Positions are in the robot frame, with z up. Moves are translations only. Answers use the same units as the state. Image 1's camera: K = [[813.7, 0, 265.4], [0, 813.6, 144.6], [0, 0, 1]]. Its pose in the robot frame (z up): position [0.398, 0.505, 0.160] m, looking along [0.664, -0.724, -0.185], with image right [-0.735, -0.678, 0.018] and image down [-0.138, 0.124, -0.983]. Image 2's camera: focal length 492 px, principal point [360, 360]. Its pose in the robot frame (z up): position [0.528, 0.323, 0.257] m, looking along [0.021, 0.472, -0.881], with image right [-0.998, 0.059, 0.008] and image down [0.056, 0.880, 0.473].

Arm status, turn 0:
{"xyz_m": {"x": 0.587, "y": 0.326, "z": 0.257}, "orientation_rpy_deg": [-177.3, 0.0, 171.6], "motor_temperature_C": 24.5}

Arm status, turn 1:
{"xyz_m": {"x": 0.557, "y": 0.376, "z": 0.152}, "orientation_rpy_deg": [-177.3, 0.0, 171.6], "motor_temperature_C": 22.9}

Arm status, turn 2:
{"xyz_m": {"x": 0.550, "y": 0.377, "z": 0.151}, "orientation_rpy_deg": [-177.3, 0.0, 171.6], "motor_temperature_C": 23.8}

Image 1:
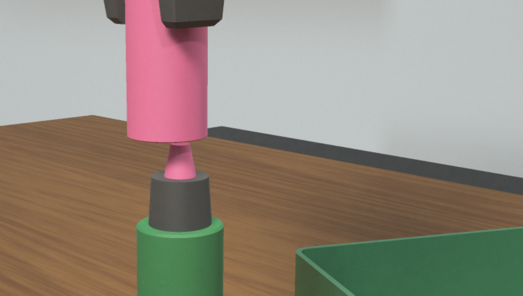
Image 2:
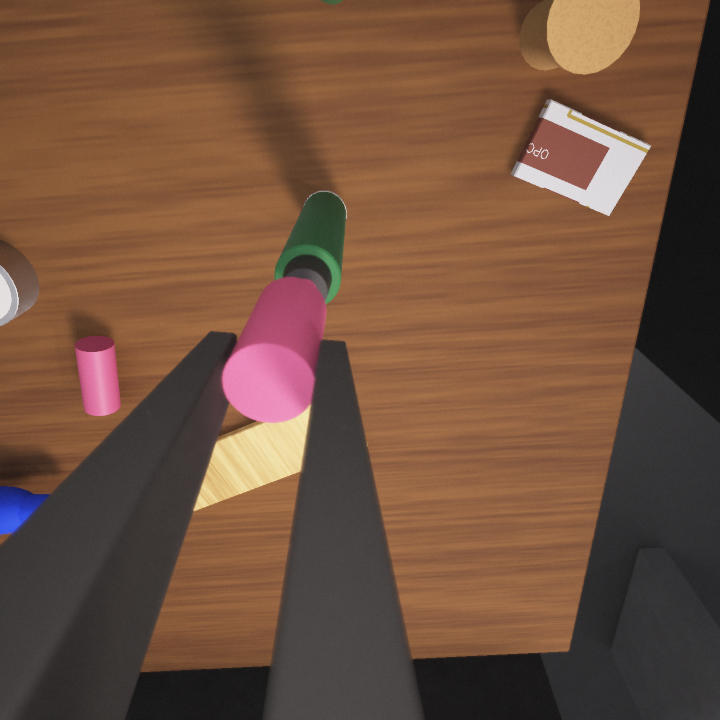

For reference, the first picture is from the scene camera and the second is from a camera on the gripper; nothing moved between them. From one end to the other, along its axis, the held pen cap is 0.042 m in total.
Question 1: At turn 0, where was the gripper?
{"x": 0.587, "y": 0.326, "z": 0.257}
